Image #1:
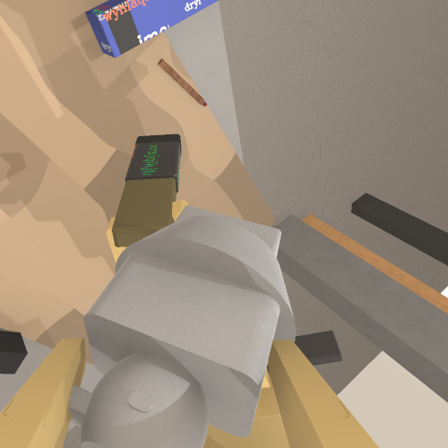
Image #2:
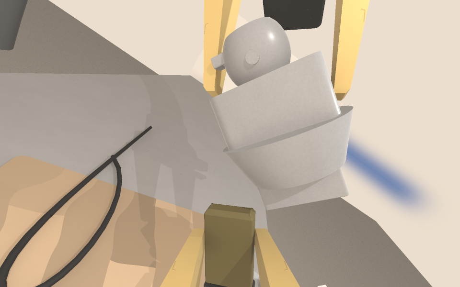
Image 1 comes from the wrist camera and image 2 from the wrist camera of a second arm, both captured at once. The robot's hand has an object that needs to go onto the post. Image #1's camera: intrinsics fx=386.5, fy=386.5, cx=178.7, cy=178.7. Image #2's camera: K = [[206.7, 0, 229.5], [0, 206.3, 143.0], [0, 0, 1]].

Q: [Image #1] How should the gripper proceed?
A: Tilt the object's tail end 21.2° right and 4.6° closer to the camera, pivoting on its leading end. Roll it 5.3° counterclockwise, as seen from its tail end. Shift the object 32.0 mm left and 9.5 mm farther from the camera. Then slide it straight on.
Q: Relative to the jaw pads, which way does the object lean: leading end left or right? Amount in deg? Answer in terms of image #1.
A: 23.1° right
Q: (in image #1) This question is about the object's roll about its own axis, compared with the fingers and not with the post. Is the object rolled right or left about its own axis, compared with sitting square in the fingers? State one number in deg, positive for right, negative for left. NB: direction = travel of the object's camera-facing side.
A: -0.7
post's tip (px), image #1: [141, 239]
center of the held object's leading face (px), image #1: [229, 238]
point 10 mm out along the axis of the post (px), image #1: [138, 257]
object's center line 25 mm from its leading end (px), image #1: [204, 291]
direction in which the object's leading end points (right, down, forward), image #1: [0.39, -0.52, 0.76]
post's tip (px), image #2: [230, 208]
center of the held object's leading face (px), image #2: [304, 192]
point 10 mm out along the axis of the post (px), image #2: [230, 188]
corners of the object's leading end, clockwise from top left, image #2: [271, 190], [340, 175], [350, 195], [265, 211]
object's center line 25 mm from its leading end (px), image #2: [286, 141]
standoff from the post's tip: 8.8 mm
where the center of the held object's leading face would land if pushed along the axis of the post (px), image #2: [302, 210]
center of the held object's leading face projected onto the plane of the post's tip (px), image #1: [227, 223]
